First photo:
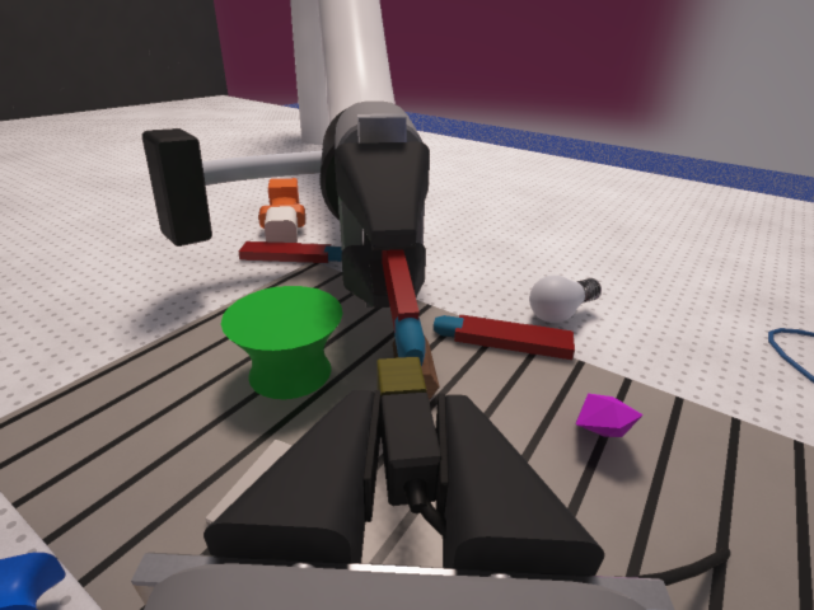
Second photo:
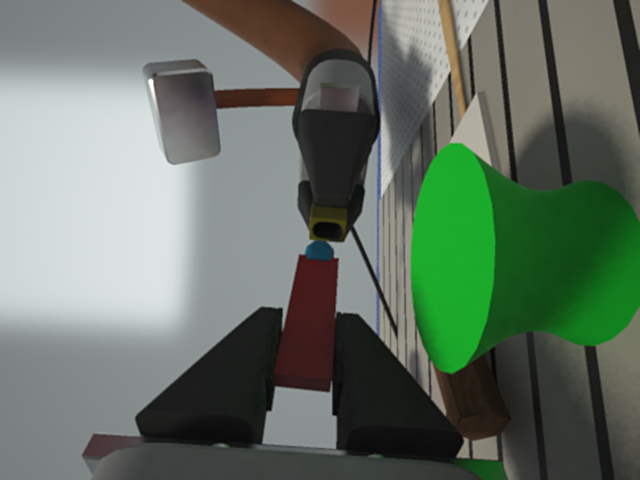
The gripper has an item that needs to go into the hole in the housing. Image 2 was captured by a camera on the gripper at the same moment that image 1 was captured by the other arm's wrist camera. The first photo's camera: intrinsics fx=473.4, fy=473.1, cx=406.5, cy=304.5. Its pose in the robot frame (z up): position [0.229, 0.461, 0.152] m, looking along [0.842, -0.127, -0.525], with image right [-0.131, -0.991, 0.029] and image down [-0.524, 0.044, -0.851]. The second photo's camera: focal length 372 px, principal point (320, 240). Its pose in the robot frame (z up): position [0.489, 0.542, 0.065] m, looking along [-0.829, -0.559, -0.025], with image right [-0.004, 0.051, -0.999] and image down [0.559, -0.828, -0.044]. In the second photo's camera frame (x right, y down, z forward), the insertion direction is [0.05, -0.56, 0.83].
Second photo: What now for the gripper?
Shift the item 2.8 mm right and 5.7 mm to the near side. Then slide it straight in.
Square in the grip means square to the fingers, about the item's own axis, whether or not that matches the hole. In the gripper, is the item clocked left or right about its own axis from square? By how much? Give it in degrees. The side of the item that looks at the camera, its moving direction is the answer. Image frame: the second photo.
0°
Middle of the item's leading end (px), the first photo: (414, 359)
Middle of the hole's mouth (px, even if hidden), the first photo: (397, 378)
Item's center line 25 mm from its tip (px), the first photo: (403, 312)
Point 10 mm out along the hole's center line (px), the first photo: (394, 357)
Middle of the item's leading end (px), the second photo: (320, 245)
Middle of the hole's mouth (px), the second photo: (327, 230)
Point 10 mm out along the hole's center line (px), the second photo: (326, 242)
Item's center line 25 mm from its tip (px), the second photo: (316, 279)
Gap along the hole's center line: 5.0 mm
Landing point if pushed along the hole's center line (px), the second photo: (321, 240)
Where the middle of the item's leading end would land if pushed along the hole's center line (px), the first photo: (416, 370)
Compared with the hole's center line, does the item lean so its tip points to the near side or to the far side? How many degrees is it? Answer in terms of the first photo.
1° to the far side
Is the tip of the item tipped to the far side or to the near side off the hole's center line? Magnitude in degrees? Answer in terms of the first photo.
1° to the far side
